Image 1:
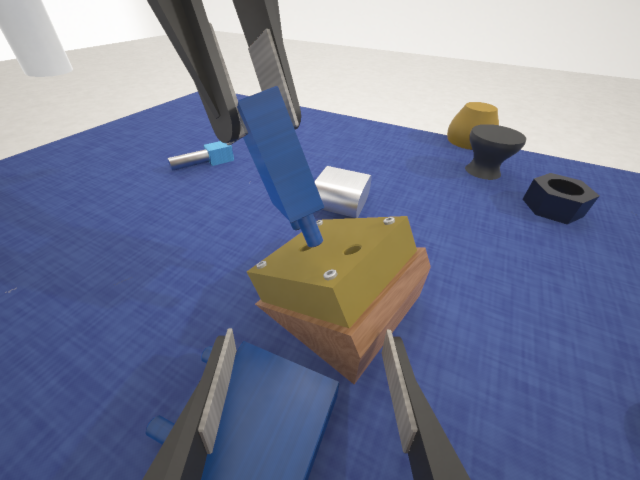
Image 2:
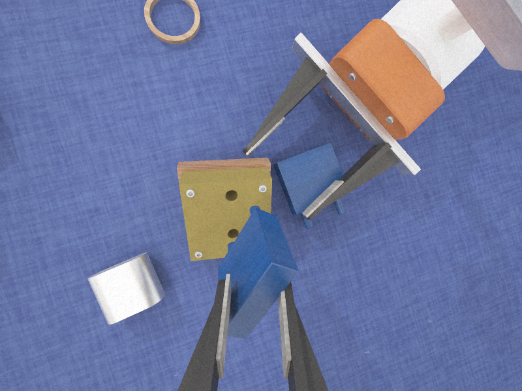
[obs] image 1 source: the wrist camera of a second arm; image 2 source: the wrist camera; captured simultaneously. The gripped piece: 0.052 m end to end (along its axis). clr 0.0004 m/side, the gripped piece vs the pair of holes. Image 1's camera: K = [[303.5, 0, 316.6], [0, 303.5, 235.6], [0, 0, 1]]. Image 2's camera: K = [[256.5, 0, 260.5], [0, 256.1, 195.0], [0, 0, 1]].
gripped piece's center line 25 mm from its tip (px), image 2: [248, 257]
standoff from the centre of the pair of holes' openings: 9 mm
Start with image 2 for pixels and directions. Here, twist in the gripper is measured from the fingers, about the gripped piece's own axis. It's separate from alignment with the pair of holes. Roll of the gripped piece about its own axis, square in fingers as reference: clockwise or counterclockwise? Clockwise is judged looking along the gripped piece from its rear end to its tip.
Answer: clockwise
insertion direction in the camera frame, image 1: [0.36, 0.87, 0.34]
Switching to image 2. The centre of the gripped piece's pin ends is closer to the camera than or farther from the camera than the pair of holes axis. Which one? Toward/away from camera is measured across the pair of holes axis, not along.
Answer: farther
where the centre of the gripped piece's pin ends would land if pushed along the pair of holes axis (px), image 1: [315, 254]
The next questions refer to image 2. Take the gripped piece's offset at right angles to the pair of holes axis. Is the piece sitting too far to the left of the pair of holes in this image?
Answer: No
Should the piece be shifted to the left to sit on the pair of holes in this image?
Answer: Yes
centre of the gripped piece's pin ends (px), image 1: [307, 235]
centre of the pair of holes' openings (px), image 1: [327, 248]
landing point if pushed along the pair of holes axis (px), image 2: [241, 219]
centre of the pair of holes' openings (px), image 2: [232, 216]
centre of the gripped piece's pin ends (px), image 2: [243, 228]
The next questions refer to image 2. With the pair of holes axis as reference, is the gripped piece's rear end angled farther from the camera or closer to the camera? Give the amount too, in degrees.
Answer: 0°
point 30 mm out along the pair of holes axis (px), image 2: [237, 249]
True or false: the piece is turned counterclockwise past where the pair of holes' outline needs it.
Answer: False
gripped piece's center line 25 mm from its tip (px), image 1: [282, 177]
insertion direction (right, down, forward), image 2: [-0.17, -0.48, 0.86]
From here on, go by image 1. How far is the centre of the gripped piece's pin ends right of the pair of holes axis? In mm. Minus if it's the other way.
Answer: -6
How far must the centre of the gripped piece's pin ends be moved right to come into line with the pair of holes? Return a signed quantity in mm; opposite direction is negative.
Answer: 6
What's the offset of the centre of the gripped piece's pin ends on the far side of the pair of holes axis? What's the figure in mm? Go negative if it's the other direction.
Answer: -1
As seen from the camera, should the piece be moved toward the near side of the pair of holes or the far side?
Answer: far
